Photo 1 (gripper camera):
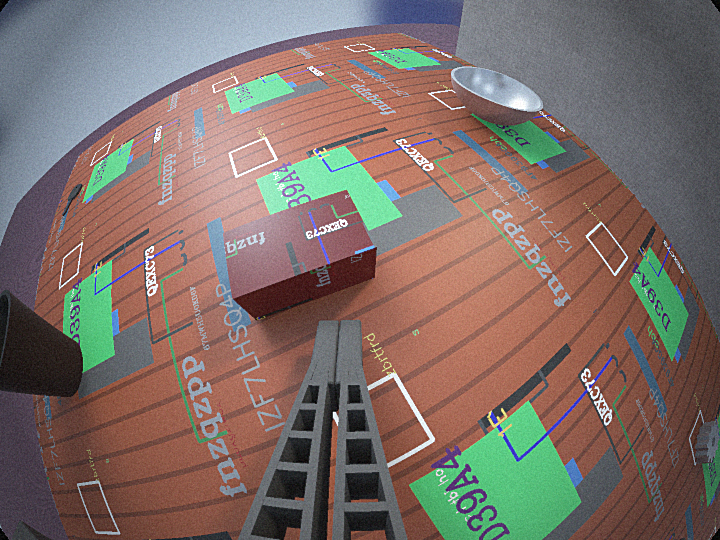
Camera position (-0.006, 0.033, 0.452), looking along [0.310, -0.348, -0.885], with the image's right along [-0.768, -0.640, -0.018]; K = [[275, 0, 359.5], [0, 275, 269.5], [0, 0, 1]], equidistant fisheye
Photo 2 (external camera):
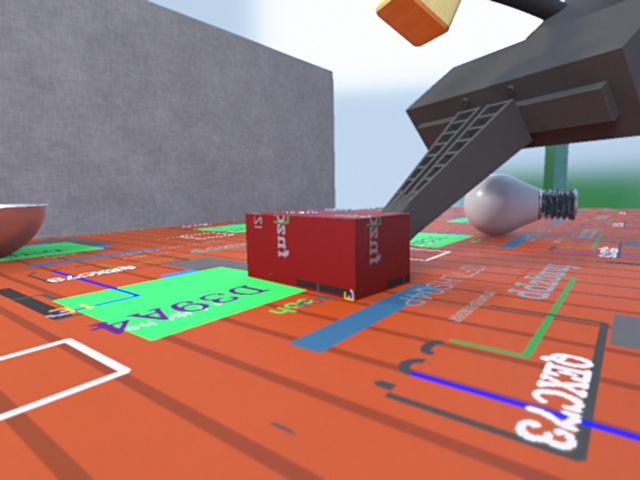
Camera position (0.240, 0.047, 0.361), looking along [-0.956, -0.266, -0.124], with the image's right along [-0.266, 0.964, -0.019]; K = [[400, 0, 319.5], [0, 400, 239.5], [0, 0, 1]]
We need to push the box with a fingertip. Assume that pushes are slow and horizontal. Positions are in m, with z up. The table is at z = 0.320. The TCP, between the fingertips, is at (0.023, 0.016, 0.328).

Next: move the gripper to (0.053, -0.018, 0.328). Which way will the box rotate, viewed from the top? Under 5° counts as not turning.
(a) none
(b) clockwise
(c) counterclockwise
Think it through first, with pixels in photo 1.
The push goes from (340, 335) to (340, 251).
In photo 1, it goes mostly up.
The center of mass is at (299, 255). Projected to the push's height, it's at (302, 262).
The push's line passes right of the center of mass.
Pushing up, right of the center of mass, turns it counterclockwise.
Answer: c
